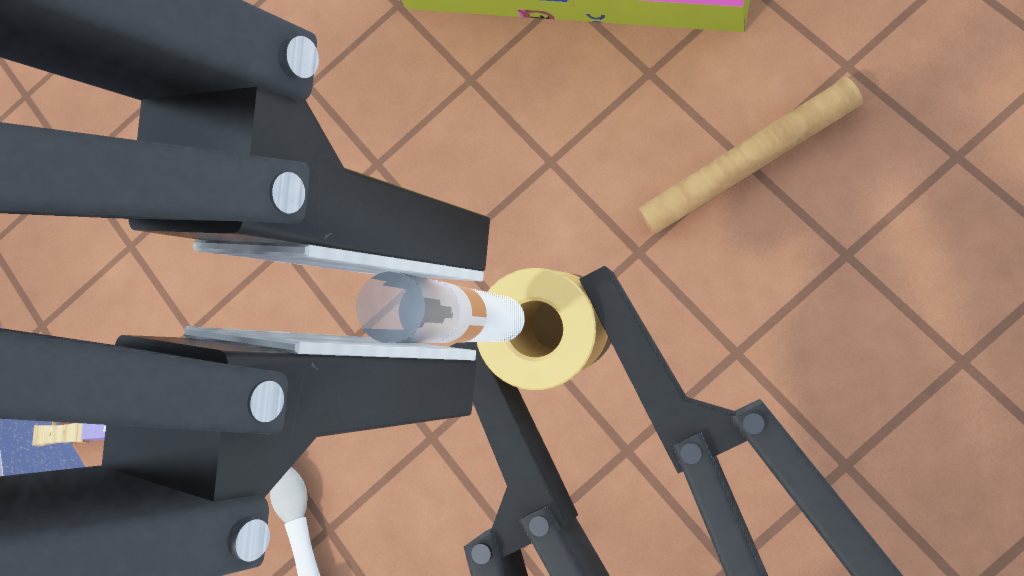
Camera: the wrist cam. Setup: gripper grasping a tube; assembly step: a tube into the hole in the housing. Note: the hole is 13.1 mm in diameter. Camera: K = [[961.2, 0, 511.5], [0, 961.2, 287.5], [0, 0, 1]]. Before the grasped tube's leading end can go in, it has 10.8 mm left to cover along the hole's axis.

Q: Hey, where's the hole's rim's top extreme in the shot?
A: [534, 300]
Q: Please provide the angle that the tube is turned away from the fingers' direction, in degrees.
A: 26
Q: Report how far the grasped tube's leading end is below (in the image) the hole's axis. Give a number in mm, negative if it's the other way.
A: -2.6
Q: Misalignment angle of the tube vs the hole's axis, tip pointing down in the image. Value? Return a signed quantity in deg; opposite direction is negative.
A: 3
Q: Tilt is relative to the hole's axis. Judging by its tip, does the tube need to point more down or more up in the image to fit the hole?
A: up
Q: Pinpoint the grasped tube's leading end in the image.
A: [502, 318]
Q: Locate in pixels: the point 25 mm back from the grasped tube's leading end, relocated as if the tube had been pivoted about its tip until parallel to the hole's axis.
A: [478, 322]
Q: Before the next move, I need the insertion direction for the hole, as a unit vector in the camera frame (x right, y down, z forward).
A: [0.18, 0.01, 0.98]
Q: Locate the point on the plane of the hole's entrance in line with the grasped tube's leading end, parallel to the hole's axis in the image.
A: [512, 317]
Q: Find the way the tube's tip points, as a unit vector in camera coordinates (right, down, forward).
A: [0.19, 0.05, 0.98]
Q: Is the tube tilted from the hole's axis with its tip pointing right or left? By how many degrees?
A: 0°
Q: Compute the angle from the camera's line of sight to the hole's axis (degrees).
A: 9
